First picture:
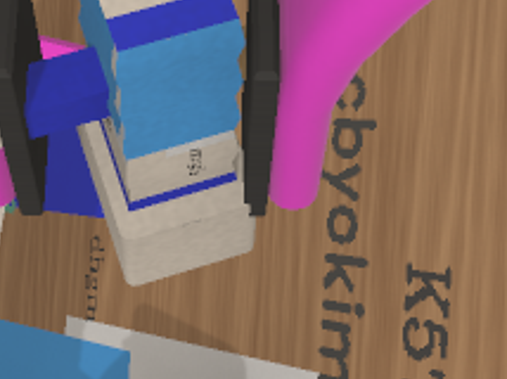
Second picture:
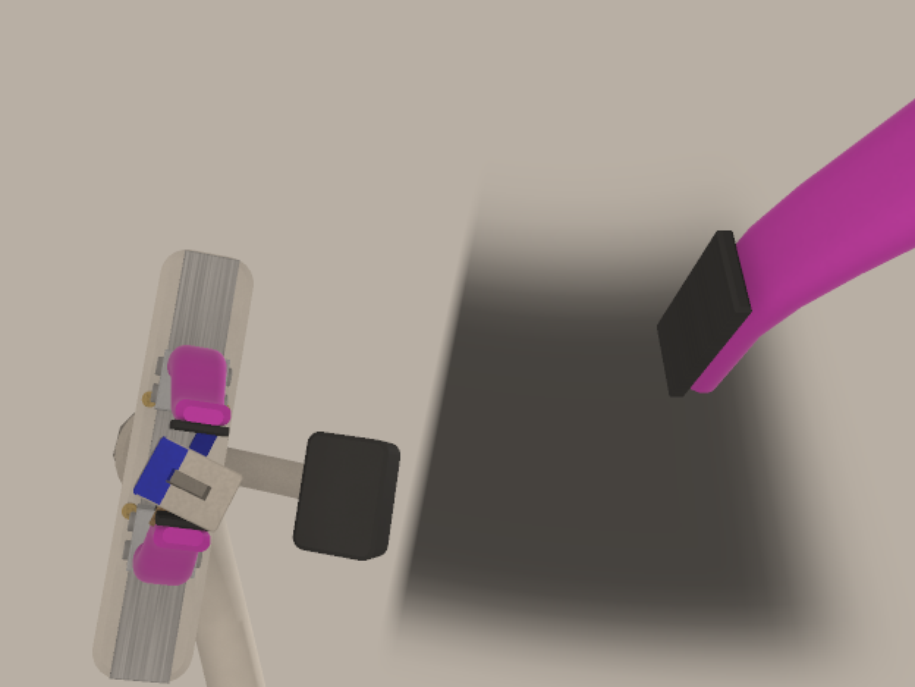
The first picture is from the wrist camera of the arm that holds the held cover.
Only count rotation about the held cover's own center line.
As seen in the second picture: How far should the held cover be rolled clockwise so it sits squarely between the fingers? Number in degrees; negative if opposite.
-18.4

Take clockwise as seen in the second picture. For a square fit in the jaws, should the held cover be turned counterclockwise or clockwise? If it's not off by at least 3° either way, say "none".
counterclockwise
